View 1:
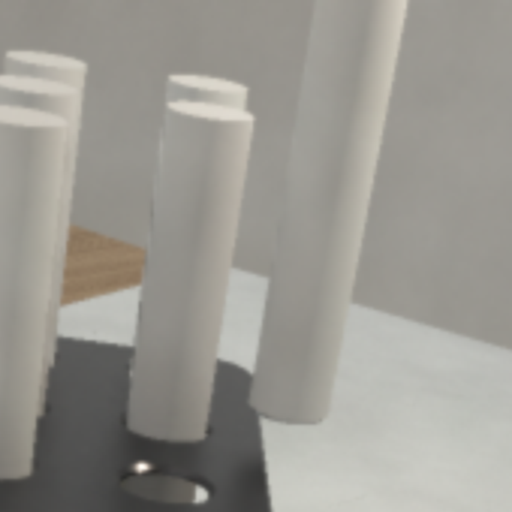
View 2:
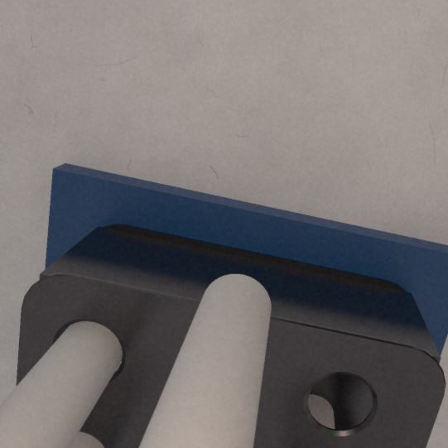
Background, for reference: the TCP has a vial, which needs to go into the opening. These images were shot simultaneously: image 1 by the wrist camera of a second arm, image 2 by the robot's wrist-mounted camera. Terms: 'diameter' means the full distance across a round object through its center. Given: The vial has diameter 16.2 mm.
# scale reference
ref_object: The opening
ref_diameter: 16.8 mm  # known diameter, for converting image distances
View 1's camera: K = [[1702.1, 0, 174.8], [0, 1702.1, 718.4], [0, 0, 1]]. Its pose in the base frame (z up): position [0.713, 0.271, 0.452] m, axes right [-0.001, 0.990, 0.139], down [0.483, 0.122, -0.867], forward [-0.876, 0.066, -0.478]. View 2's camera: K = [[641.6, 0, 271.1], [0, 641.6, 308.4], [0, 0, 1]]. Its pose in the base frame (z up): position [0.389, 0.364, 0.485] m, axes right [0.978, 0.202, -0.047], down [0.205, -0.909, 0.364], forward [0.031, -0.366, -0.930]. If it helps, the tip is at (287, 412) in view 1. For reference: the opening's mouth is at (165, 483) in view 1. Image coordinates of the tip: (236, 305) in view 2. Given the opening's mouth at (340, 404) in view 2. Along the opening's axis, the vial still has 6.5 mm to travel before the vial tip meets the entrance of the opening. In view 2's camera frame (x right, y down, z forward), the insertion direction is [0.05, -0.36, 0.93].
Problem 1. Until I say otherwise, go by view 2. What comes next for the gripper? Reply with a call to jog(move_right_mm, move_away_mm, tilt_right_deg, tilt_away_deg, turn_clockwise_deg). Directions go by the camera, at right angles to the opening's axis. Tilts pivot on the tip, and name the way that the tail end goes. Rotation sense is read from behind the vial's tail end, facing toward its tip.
jog(26.4, 28.7, 0, 0, 0)
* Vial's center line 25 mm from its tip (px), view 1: (309, 288)
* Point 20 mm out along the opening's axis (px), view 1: (180, 379)
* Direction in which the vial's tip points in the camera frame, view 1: [-0.14, 0.87, 0.48]
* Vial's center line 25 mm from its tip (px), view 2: (224, 351)
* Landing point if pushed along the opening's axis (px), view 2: (239, 295)
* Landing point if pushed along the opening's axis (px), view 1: (282, 443)
